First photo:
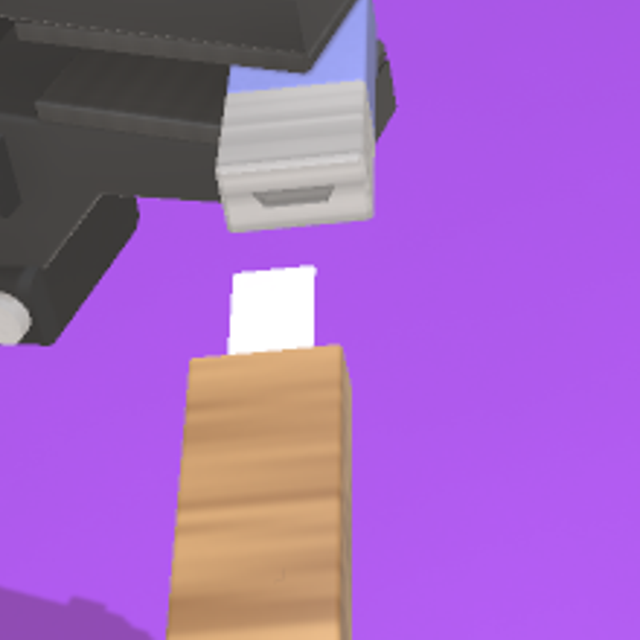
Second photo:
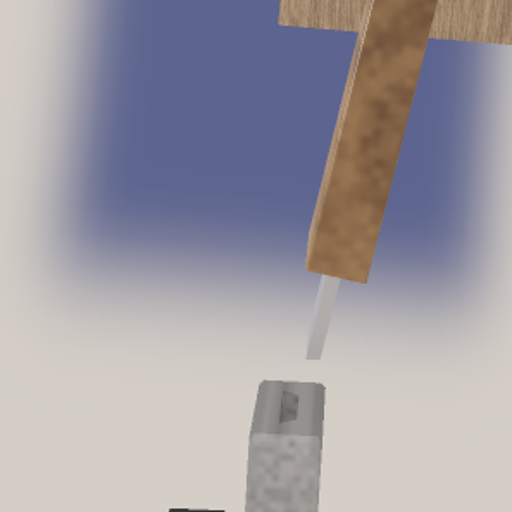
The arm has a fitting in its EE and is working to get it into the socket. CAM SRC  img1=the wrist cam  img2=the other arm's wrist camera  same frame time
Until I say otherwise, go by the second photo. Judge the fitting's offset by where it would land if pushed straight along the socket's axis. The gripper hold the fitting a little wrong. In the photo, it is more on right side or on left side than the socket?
Right side

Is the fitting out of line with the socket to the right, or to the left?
right

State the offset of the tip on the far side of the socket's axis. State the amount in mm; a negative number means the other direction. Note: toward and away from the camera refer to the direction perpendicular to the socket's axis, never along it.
-1

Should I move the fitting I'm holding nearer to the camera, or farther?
I should move it farther.

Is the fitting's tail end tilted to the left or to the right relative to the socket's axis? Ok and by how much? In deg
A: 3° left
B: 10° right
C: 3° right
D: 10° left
B

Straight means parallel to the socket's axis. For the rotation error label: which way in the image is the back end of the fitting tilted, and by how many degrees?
Right, 10°

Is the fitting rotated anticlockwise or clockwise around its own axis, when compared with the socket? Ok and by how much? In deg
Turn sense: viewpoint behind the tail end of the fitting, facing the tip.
0°

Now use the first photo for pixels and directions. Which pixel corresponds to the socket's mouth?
(294, 197)

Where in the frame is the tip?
(275, 274)

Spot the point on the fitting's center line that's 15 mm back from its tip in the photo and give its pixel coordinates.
(267, 472)

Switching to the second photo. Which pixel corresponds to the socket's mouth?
(289, 406)

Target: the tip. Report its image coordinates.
(313, 347)

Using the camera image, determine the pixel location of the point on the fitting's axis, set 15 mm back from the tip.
(356, 176)

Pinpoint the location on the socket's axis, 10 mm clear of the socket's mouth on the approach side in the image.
(296, 292)

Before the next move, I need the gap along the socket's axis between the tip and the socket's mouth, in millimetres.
6

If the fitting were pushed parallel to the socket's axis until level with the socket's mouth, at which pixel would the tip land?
(309, 414)

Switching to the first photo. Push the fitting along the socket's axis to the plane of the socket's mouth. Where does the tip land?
(280, 218)
